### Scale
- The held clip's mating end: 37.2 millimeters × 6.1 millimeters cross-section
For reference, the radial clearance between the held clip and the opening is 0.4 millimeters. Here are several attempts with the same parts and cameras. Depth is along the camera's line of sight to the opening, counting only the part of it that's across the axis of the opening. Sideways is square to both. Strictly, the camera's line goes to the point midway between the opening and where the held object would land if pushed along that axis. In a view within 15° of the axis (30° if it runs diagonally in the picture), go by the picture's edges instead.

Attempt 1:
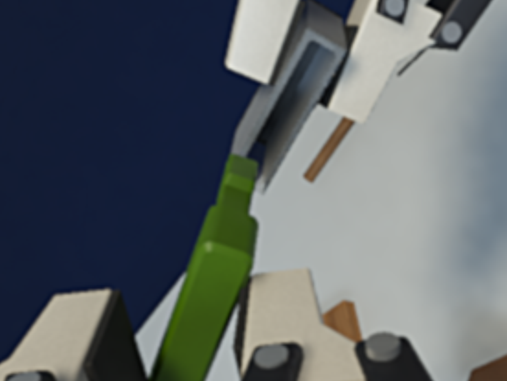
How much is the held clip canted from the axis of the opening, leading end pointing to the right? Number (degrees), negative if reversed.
0.4

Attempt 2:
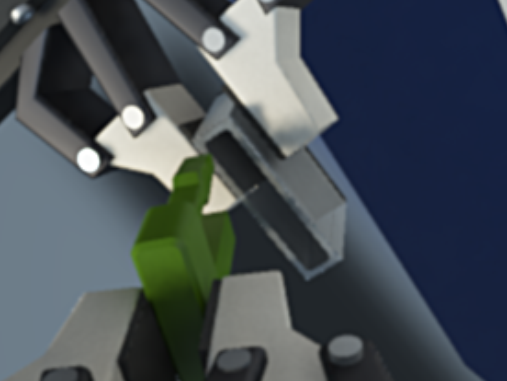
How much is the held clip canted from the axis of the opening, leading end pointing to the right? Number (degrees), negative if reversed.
-4.2

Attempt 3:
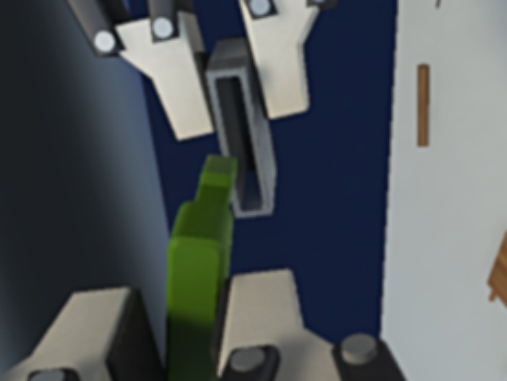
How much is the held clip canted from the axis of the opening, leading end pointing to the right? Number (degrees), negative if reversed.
0.2

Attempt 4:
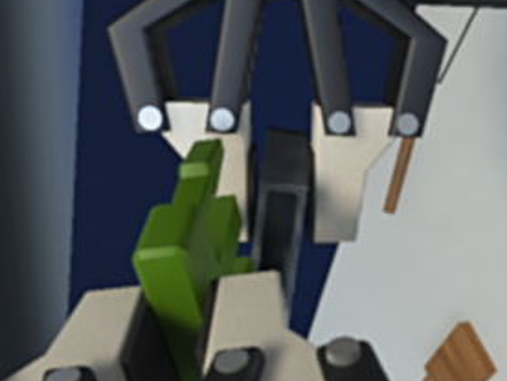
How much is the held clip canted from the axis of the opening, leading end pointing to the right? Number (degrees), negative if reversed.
1.8

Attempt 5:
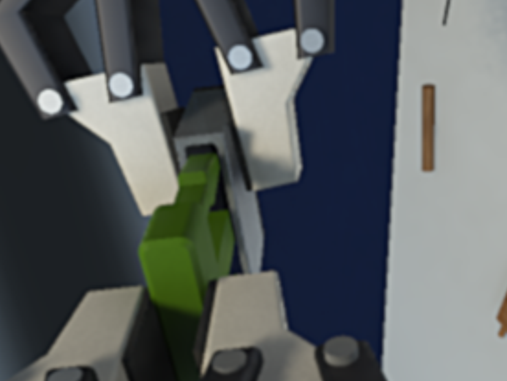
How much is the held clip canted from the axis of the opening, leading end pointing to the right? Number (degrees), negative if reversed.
0.0

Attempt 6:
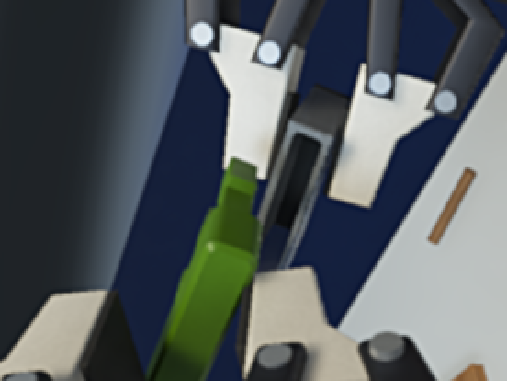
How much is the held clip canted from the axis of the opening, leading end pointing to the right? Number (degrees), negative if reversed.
-10.5

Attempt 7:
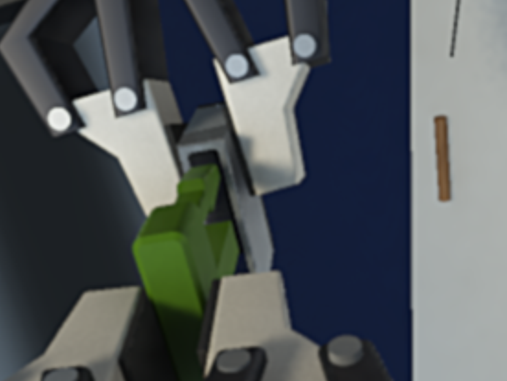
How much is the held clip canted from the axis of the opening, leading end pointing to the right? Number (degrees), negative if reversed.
0.2

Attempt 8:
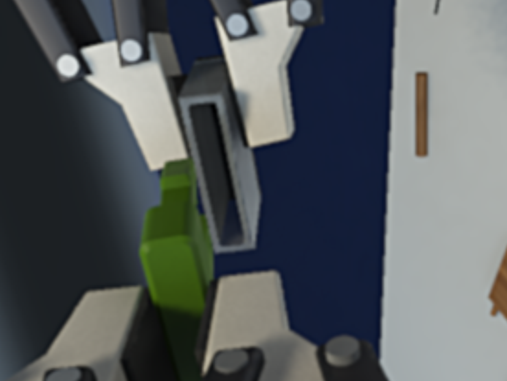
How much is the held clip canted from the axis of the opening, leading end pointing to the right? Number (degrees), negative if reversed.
-6.1
